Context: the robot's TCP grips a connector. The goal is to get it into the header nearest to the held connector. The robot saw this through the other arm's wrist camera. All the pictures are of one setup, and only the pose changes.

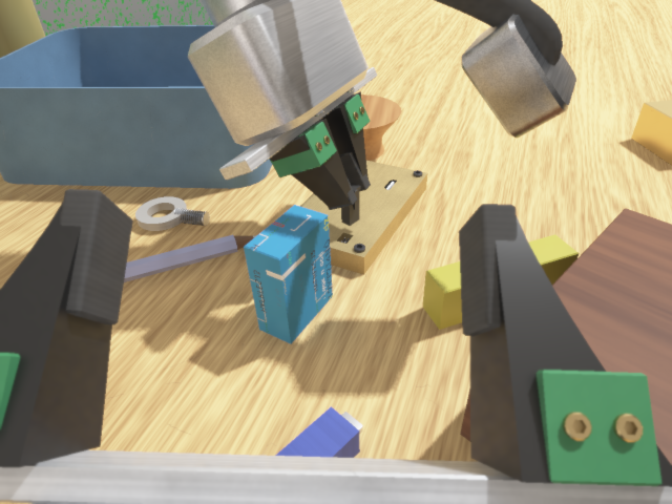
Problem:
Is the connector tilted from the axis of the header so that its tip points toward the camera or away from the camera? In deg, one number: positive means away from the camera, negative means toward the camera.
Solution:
0.0
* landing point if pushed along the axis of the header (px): (350, 230)

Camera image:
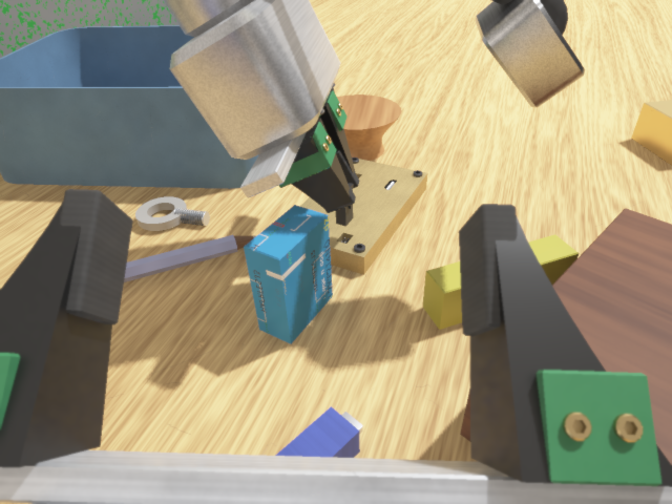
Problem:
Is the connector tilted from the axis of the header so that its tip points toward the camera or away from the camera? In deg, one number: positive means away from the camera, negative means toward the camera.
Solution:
0.3
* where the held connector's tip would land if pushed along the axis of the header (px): (345, 238)

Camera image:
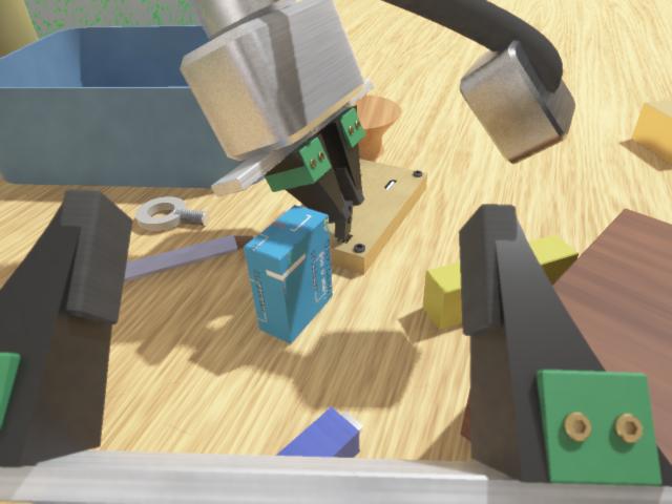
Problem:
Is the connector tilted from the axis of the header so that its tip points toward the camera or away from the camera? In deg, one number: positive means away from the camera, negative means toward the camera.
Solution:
3.0
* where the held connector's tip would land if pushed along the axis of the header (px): (342, 238)

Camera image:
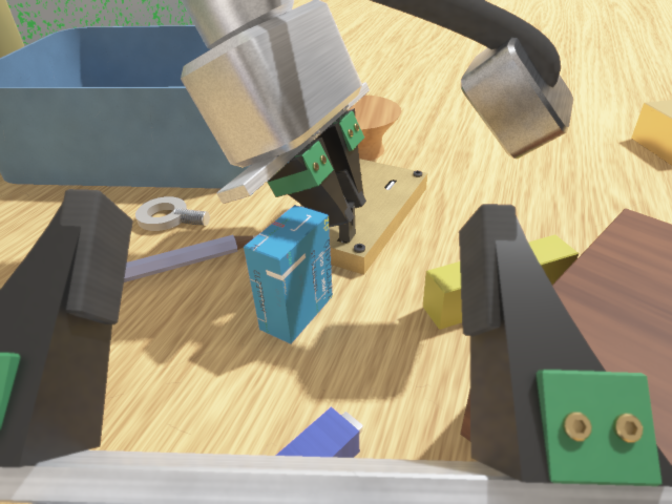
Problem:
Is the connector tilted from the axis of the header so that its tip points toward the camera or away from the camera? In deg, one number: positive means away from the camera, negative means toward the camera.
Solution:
1.5
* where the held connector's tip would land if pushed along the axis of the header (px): (347, 237)

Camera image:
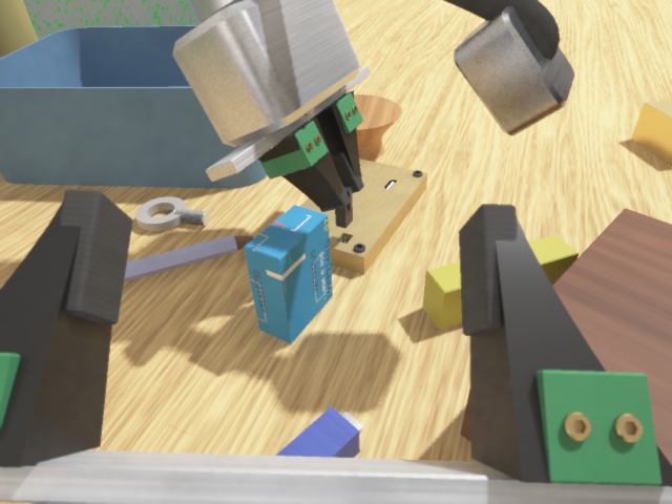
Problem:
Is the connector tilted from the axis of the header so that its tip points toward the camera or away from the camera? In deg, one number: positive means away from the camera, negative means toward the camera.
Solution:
-0.4
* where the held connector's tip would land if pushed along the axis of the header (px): (344, 238)
